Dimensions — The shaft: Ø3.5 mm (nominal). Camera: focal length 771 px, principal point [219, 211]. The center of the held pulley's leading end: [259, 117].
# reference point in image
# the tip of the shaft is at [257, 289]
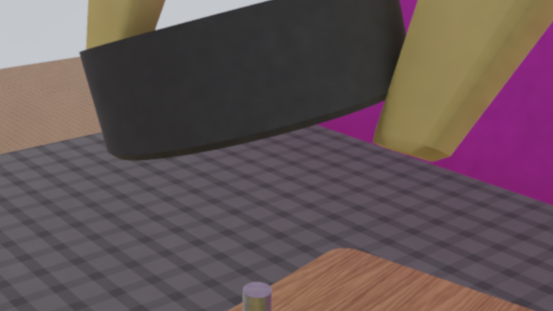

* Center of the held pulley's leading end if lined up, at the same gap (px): [261, 134]
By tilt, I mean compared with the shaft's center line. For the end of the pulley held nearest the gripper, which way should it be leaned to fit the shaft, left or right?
right
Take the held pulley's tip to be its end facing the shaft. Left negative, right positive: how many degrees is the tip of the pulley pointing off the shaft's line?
14.7°
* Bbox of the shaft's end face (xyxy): [243, 281, 271, 297]
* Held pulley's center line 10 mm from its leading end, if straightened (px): [261, 30]
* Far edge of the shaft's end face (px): [257, 281]
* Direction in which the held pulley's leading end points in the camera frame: [0.24, 0.94, 0.22]
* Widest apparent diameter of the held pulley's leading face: 314 px
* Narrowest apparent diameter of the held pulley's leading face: 39 px
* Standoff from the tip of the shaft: 20.0 mm
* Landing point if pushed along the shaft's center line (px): [256, 266]
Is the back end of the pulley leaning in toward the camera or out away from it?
away
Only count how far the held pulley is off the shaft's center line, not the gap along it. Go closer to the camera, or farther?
Closer.
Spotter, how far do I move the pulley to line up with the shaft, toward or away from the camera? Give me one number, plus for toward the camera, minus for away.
+5.4 mm
